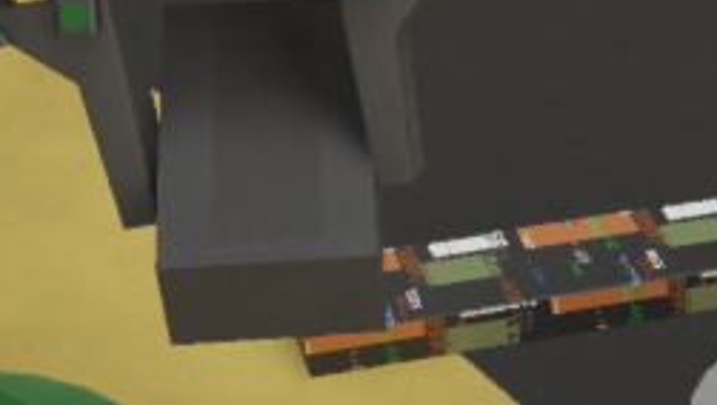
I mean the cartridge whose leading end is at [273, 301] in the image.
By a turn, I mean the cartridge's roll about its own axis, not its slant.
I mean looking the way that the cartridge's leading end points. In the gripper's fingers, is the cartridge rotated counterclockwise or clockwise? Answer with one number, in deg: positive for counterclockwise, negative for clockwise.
8
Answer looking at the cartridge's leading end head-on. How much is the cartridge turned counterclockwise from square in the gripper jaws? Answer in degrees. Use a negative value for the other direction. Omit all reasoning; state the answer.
-8
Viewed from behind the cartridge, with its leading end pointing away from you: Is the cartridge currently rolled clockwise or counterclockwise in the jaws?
Counterclockwise
